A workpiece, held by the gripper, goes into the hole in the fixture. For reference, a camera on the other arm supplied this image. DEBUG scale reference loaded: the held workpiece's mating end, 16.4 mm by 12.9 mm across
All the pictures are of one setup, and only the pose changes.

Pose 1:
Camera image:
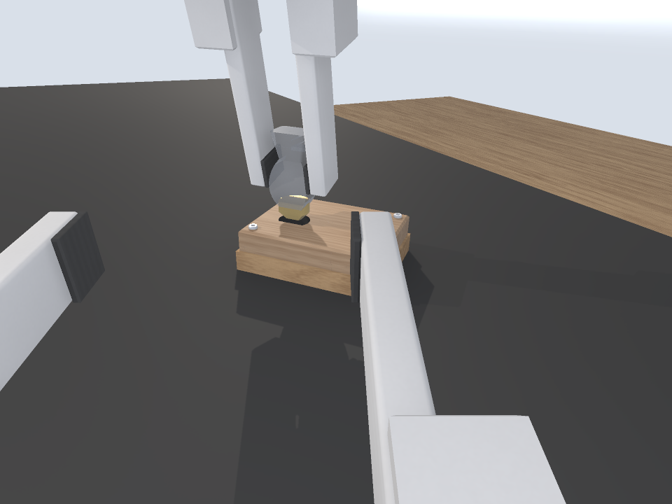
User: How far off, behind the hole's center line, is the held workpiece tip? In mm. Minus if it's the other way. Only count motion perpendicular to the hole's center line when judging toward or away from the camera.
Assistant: 0

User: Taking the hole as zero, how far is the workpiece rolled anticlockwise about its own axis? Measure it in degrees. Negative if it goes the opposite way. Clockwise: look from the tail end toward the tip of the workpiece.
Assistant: 0

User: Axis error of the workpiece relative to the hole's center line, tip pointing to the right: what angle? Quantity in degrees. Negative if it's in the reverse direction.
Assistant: 0

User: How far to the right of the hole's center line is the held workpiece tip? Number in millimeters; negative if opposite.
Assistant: 0

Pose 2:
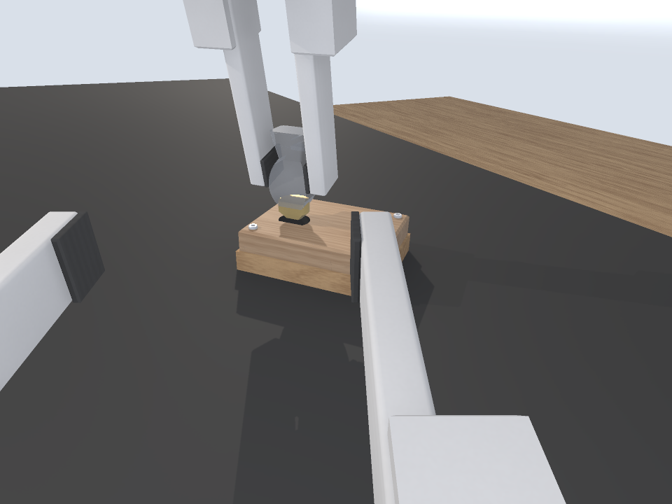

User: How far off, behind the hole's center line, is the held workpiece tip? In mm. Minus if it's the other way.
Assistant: 0

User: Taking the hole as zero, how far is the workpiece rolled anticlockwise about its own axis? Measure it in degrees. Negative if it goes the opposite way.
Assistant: 0

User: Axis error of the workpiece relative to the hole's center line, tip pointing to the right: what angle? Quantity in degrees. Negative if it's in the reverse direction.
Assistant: 0

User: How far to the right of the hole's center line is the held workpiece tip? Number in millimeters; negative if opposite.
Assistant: 0

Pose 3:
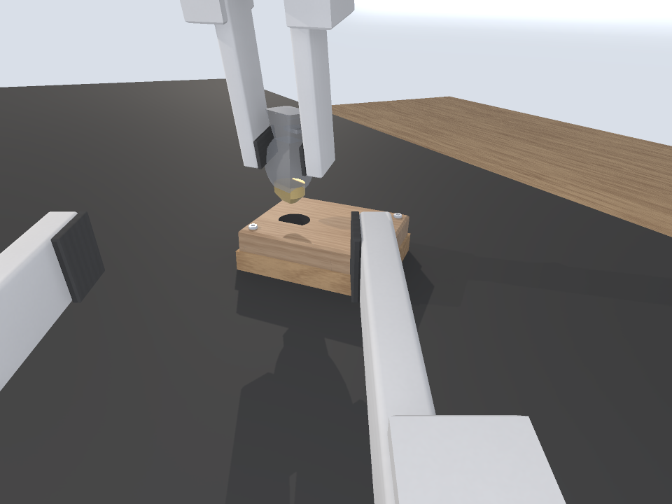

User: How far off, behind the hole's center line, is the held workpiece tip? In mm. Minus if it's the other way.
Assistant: 0

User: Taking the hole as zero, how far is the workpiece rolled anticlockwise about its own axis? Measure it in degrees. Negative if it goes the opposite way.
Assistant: -26

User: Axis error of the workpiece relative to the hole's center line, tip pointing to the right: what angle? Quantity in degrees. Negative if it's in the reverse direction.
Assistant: 0

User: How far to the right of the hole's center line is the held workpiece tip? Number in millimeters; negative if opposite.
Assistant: -2

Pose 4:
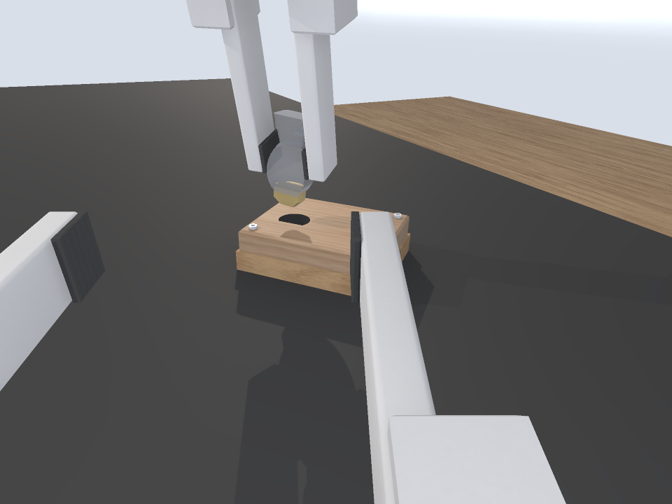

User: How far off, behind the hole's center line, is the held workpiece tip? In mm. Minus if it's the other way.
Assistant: 0

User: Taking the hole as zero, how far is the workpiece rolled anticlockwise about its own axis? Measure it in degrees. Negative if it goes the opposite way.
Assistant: 0

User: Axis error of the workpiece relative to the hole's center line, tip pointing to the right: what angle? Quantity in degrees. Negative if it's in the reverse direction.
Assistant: -6

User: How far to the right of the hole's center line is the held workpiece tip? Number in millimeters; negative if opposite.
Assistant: -3

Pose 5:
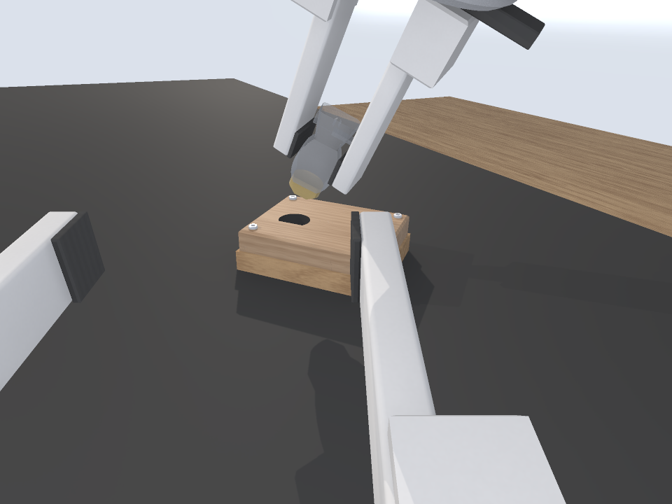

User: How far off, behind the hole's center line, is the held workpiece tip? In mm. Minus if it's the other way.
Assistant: -3

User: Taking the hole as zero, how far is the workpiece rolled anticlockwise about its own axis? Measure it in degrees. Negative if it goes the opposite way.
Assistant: 14

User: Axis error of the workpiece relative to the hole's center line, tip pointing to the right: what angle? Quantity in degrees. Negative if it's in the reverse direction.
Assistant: -23

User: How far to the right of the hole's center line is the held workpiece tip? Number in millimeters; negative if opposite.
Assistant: 4

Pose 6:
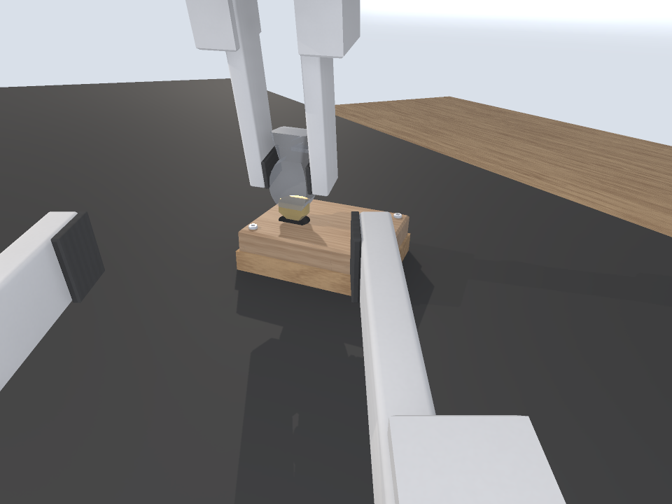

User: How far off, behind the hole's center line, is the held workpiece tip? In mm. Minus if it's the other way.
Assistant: 0

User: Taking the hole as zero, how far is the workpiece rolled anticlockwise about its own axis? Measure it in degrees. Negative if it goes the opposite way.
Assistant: 0

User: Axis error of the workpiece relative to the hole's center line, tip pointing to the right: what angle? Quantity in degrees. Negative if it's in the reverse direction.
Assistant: 0

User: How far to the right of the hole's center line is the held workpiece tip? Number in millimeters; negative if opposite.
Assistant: 0

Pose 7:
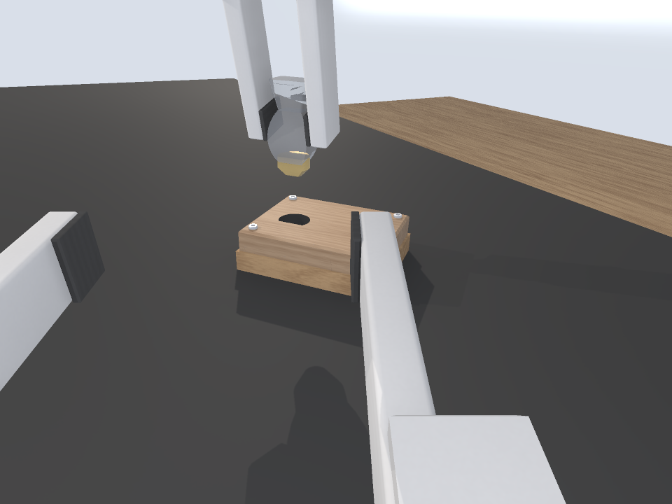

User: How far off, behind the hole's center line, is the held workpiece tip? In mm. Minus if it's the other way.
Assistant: 0

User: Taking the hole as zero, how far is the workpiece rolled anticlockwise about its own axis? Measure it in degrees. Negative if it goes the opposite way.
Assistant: 0

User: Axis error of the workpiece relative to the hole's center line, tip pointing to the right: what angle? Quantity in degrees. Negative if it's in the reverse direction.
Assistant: 0

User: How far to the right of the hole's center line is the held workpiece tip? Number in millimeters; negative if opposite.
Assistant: 0

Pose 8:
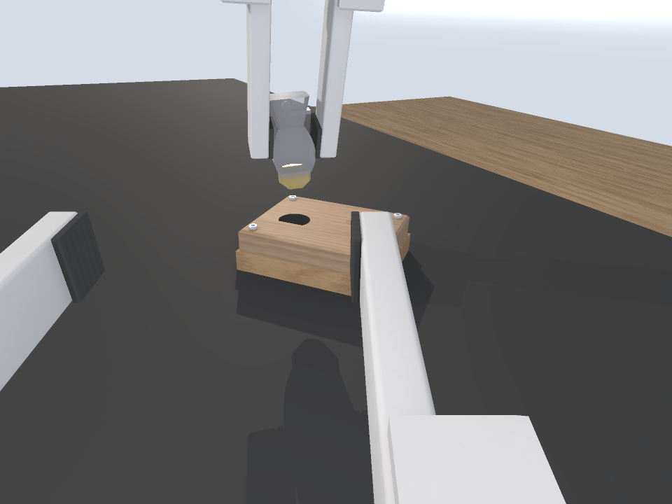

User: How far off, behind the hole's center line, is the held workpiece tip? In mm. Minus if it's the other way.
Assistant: 2

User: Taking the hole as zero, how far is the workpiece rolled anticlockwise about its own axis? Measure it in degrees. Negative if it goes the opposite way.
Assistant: 35

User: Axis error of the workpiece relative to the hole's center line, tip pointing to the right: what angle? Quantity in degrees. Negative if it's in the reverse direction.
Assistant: 5

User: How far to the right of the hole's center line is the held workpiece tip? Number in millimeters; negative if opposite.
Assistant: 1
